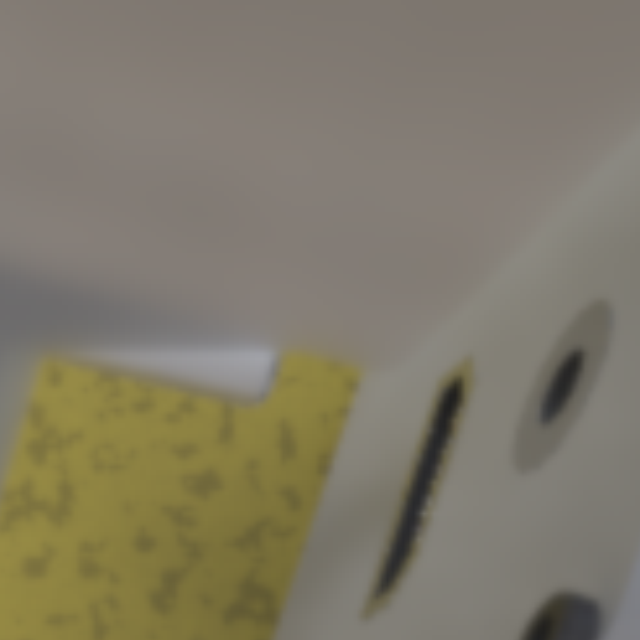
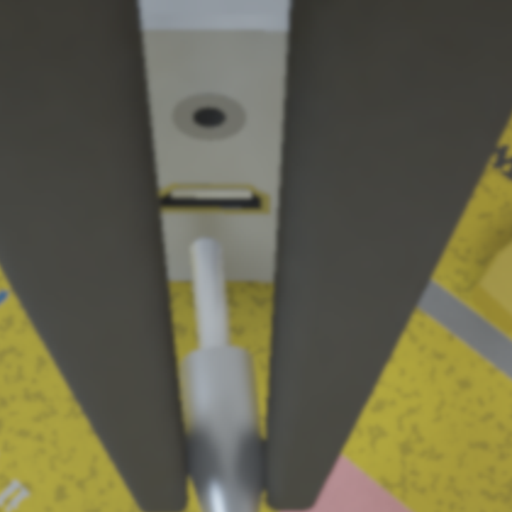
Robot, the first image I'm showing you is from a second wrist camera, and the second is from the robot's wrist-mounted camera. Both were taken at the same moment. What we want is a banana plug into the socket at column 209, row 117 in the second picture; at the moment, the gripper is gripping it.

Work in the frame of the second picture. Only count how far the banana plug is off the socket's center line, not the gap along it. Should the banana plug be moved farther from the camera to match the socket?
No

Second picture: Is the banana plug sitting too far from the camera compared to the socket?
Yes

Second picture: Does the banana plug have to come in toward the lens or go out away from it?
in

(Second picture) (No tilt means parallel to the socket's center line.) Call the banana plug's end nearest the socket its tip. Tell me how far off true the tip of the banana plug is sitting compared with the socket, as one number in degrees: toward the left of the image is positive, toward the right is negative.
6°
